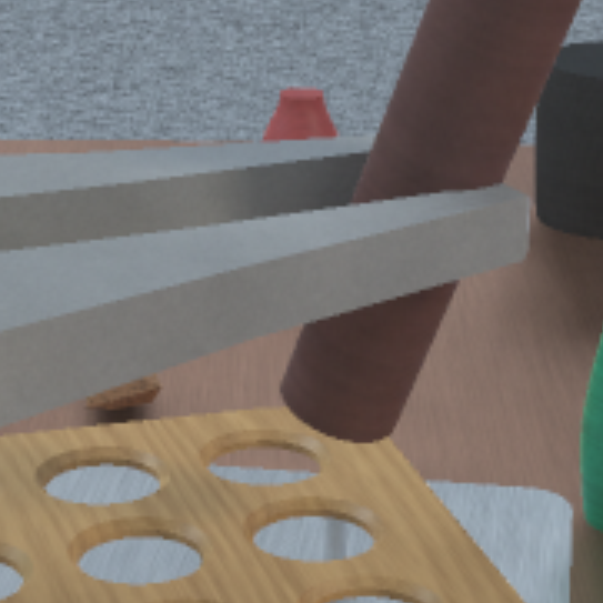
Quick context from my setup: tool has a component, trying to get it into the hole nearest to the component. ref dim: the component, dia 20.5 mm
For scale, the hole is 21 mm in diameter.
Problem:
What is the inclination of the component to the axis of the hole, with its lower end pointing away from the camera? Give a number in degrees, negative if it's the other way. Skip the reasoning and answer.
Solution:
12
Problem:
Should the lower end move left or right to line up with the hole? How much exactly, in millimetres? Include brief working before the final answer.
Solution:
Lower end at [338, 403], hole at [313, 528]
Gap along the axis ≈ 22.4 mm
Pushed straight in, it lands at [335, 523]
Its miss has a component of 21.6 px right
Scale that way ≈ 5.84 px/mm
Offset = 21.6 / 5.84 = 3.7 mm
So: 3.7 mm left
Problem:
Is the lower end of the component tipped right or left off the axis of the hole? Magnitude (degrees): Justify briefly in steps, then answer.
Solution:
Lower end at [338, 403]
50 mm back along its center line: [444, 146]
If it were straight, that would be at [346, 106]
The difference has a component of 97.2 px right
At about 6.53 px/mm, that's 97.2 / 6.53 = 14.9 mm
Its top leans asin(14.9 / 50) = 17° that way, so its lower end points left
So: 17 deg left
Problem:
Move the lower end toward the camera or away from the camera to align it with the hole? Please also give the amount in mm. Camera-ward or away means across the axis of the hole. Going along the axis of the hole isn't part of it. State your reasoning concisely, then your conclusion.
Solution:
Lower end at [338, 403], hole at [313, 528]
Gap along the axis ≈ 22.4 mm
Pushed straight in, it lands at [335, 523]
Its miss has a component of 4.7 px away from the camera
Scale that way ≈ 2.62 px/mm
Offset = 4.7 / 2.62 = 1.8 mm
So: 1.8 mm toward
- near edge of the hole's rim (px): [312, 556]
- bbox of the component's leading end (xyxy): [280, 365, 396, 442]
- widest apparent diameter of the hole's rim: 122 px
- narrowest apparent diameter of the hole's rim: 55 px
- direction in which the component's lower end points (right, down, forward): [-0.30, 0.73, 0.61]
